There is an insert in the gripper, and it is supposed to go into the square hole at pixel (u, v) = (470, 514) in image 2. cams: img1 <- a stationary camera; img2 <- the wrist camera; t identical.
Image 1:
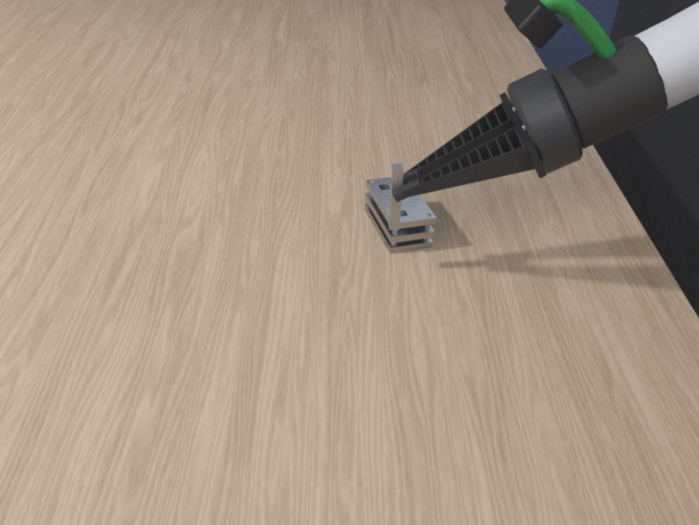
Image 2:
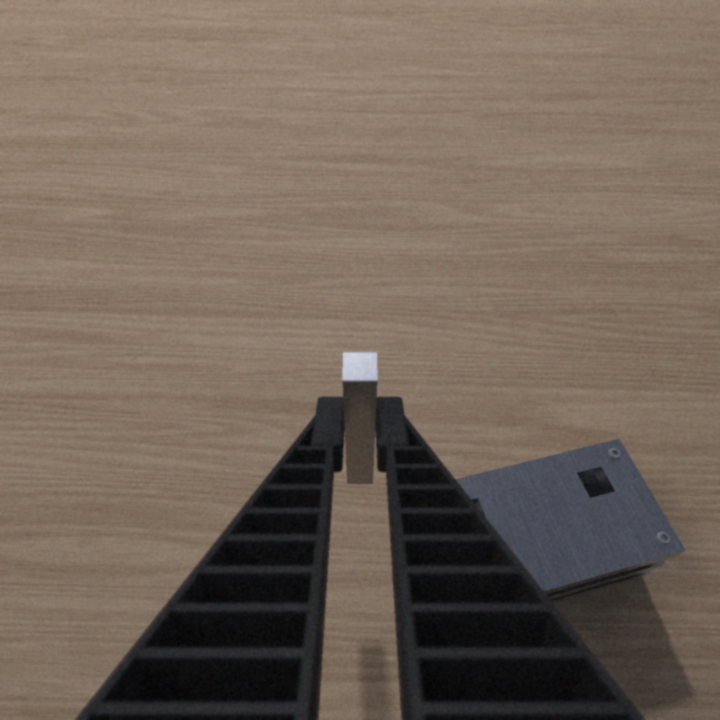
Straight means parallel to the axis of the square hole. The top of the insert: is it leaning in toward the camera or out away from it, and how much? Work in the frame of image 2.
Out away from the camera, 2 degrees
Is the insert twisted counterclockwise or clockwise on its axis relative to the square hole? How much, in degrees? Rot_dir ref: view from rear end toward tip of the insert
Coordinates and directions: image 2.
14° clockwise
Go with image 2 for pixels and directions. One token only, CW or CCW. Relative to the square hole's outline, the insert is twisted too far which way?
CW
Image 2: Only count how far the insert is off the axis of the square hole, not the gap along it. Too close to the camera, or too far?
Too far.
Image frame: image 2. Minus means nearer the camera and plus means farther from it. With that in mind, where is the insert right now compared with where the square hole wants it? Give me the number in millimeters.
+1.2 mm
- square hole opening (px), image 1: (401, 213)
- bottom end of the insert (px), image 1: (393, 227)
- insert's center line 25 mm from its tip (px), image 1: (395, 203)
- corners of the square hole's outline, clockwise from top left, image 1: (394, 211), (404, 209), (408, 215), (398, 216)
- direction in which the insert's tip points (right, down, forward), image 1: [-0.02, 0.80, 0.60]
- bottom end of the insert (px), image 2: (360, 471)
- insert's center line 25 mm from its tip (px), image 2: (360, 436)
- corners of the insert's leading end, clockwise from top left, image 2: (347, 460), (372, 460), (372, 483), (347, 483)
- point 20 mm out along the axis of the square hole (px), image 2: (480, 492)
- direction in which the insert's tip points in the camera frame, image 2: [0.00, 0.61, 0.80]
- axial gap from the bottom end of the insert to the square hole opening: 10.5 mm
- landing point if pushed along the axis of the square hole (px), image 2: (360, 483)
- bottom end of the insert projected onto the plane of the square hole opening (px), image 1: (393, 236)
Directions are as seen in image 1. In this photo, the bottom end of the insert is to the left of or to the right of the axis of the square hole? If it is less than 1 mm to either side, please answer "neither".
left
